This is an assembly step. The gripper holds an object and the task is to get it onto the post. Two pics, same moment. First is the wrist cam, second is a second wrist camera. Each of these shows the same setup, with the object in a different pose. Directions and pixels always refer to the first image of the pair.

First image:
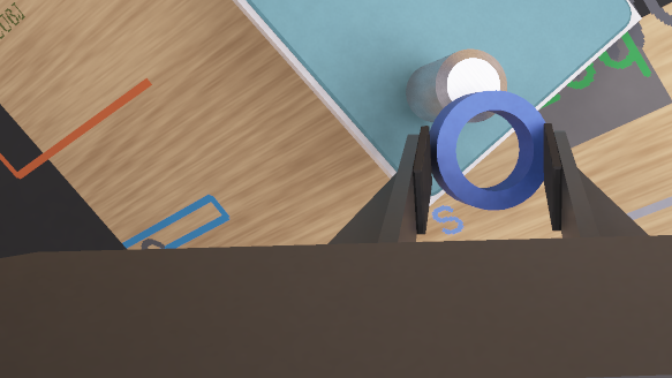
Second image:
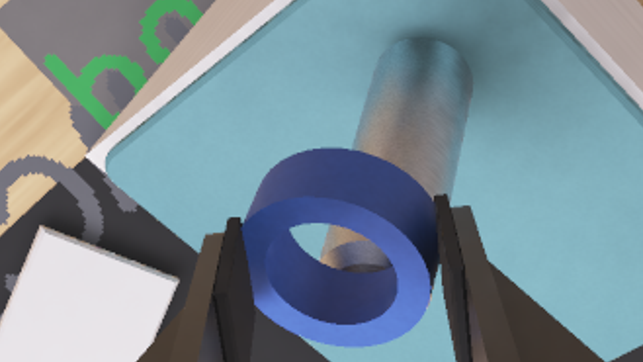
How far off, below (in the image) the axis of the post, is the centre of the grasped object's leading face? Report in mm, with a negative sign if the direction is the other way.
12
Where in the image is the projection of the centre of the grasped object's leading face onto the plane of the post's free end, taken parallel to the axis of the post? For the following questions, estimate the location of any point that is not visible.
(480, 149)
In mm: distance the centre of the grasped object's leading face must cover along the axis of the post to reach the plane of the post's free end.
1 mm

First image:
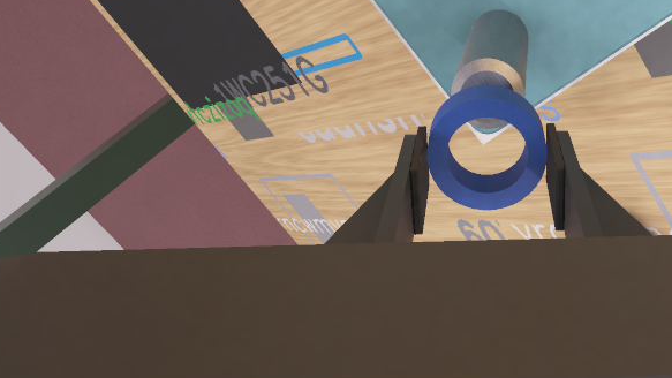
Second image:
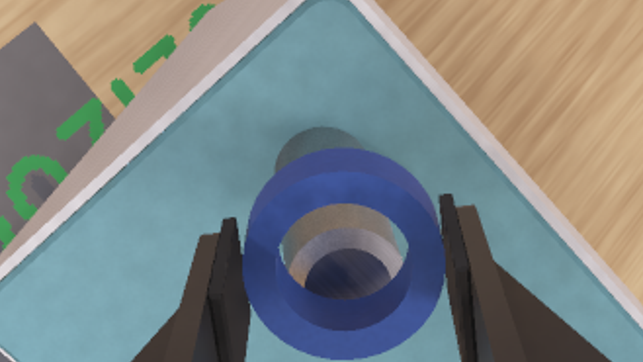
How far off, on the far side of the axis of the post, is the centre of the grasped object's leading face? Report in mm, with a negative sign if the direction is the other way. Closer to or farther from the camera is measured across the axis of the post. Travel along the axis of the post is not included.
7
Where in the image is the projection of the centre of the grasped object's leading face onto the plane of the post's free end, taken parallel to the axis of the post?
(487, 133)
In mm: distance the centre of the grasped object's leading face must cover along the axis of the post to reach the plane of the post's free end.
3 mm

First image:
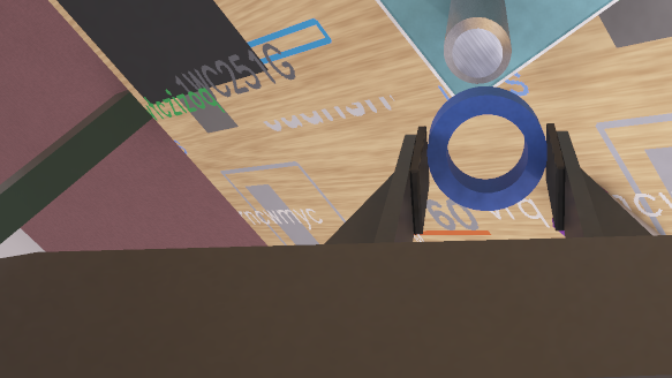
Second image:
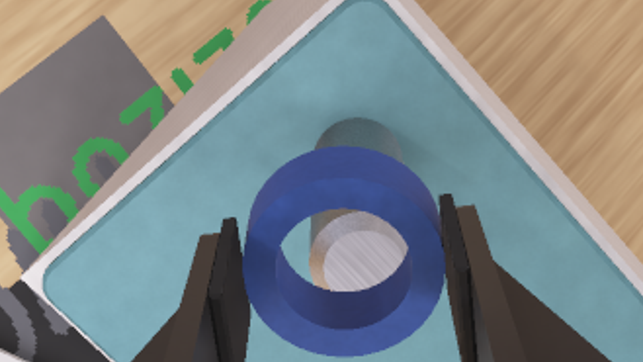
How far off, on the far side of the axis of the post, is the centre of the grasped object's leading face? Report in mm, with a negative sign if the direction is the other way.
12
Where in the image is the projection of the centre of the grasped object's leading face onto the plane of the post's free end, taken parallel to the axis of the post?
(485, 109)
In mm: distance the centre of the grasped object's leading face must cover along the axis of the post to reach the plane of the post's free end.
20 mm

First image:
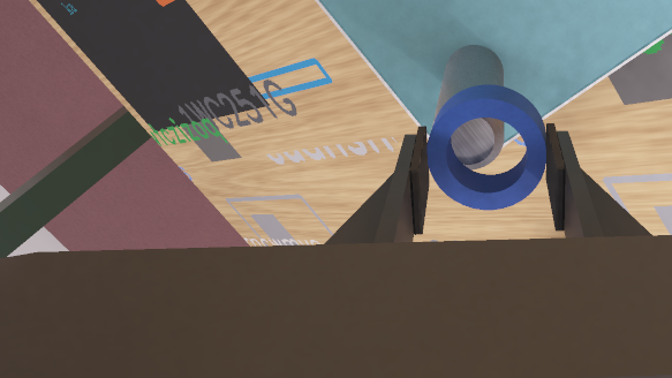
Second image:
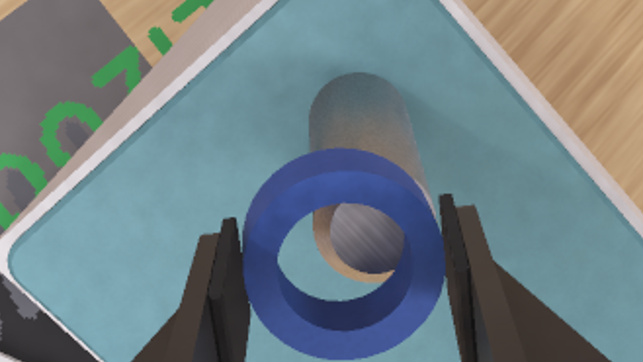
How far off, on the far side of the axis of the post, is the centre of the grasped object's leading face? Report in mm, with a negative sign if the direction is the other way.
-1
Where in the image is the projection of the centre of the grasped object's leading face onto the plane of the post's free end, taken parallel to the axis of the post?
(489, 137)
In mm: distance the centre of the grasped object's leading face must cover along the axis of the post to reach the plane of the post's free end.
1 mm

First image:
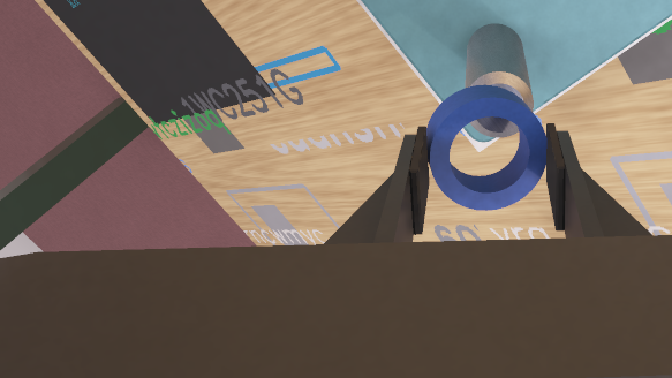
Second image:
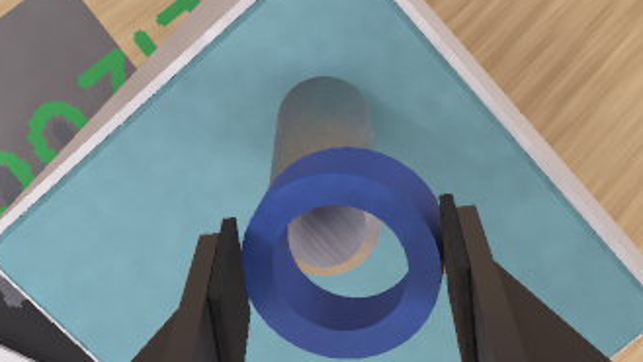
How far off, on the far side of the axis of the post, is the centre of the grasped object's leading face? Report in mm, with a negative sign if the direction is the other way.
3
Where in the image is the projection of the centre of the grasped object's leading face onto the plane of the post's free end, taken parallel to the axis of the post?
(481, 120)
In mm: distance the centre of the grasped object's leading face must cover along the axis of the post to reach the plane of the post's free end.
11 mm

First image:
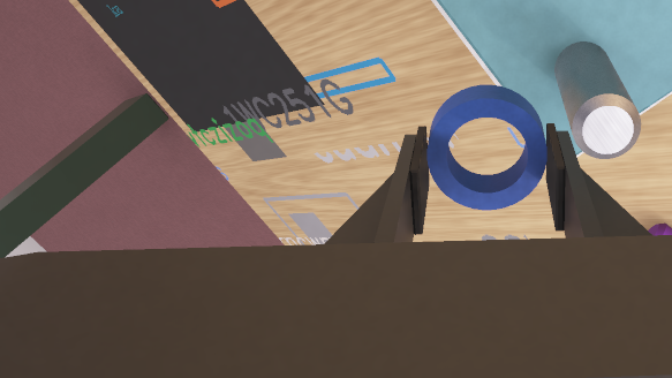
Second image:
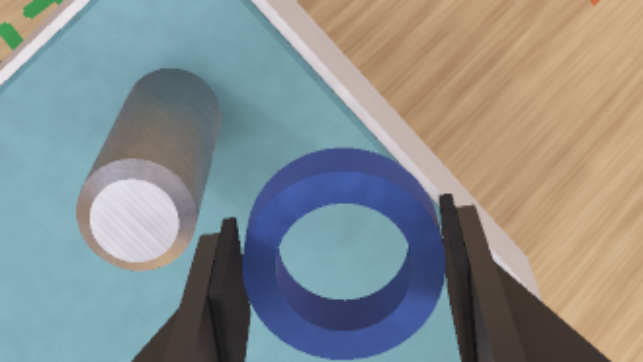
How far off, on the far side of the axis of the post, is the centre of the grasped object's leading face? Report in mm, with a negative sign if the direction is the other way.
-7
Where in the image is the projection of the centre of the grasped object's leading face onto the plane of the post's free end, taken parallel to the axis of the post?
(486, 124)
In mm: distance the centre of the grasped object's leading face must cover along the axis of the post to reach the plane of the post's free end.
9 mm
